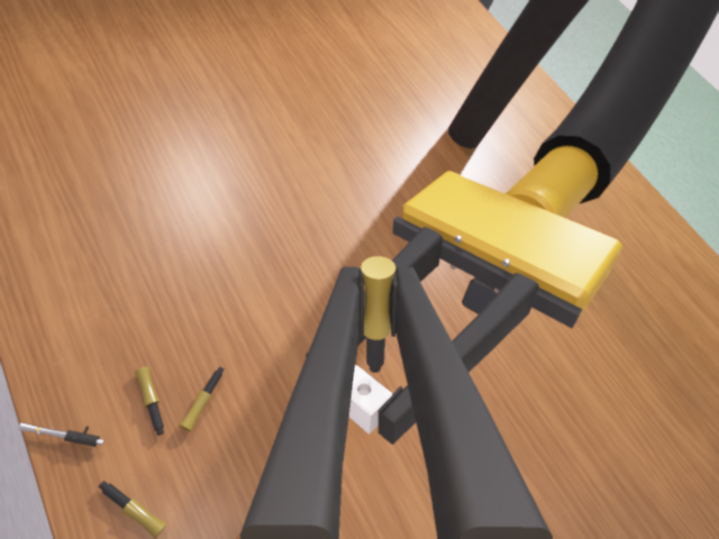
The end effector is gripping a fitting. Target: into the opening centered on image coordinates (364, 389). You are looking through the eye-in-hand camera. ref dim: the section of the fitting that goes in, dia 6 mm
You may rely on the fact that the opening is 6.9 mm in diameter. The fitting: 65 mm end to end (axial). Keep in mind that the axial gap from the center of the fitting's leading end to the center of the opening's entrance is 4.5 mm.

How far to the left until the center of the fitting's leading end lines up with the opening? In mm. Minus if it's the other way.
4.3

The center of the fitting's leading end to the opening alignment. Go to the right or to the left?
left

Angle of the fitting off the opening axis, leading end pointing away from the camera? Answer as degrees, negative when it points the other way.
0.2

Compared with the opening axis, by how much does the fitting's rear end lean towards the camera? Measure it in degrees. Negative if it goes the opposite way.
0.2

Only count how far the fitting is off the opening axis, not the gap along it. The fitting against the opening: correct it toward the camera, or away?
toward the camera

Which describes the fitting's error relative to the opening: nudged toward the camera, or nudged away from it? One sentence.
It's nudged away from the camera.

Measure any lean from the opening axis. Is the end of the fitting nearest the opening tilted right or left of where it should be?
right

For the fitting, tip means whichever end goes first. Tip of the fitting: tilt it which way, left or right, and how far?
2.2° to the left
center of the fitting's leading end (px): [375, 368]
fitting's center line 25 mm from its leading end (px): [376, 334]
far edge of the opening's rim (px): [364, 383]
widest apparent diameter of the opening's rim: 14 px
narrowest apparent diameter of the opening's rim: 12 px
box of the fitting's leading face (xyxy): [368, 363, 381, 373]
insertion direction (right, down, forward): [-0.04, 0.75, 0.66]
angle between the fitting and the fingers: 72.4°
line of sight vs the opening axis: 33.8°
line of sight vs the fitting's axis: 36.3°
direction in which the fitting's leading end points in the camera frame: [0.00, 0.75, 0.66]
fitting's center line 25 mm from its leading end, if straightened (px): [378, 334]
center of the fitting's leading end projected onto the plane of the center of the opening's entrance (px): [374, 373]
